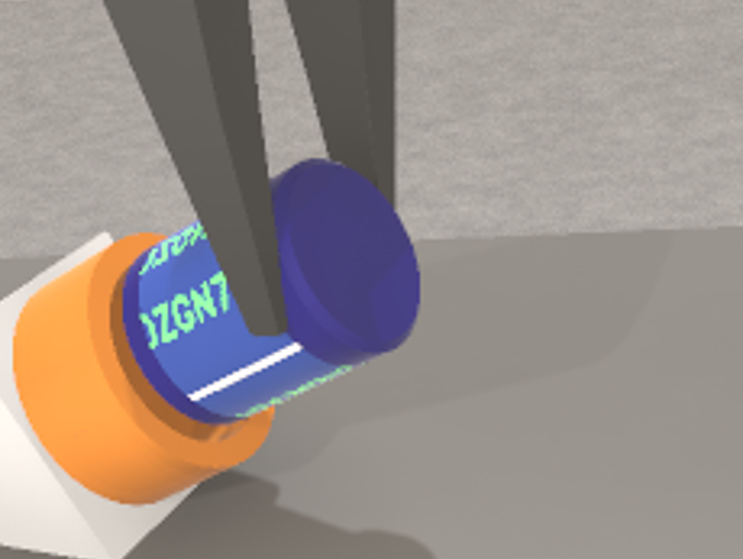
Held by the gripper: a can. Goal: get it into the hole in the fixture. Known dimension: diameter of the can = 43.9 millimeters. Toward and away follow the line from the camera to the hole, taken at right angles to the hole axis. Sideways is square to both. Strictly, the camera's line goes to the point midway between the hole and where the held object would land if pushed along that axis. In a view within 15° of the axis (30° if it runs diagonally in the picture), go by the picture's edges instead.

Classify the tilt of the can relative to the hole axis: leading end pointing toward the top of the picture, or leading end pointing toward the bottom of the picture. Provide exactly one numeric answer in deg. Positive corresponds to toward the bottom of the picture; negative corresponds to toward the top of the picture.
-1

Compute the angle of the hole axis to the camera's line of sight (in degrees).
51°

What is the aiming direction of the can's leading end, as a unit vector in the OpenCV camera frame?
[-0.73, 0.31, 0.60]

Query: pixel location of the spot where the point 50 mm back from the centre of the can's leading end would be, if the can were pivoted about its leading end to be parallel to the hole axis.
(353,246)

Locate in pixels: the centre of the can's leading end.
(192,336)

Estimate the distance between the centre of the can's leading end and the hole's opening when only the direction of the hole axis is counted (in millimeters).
3 mm

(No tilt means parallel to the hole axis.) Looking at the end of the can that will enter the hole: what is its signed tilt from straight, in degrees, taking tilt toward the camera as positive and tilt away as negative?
-3°

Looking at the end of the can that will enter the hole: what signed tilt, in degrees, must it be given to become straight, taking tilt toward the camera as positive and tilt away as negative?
3°

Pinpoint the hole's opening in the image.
(185,348)

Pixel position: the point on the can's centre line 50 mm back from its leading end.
(350,254)

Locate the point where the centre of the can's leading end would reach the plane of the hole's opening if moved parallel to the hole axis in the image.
(182,341)

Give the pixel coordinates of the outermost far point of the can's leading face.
(241,309)
